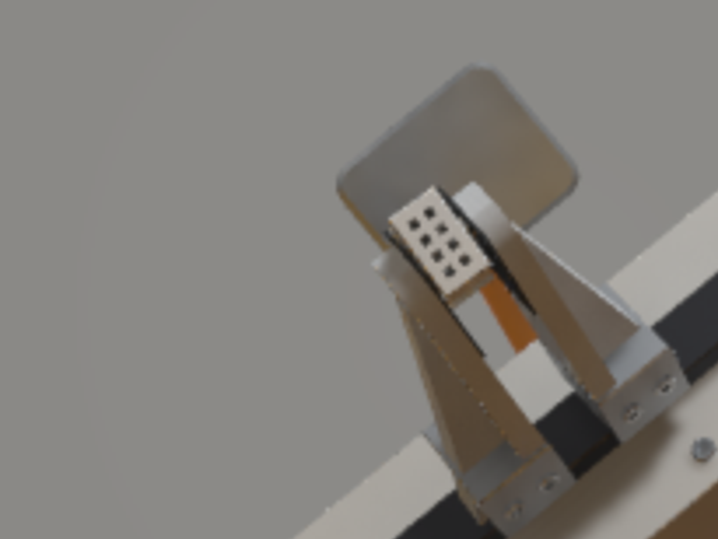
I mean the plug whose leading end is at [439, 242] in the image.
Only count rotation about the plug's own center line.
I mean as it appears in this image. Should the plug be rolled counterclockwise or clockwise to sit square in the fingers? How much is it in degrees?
3° counterclockwise
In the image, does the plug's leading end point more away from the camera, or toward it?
Toward
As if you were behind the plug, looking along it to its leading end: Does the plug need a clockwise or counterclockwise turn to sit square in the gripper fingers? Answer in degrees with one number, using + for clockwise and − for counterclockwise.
+3
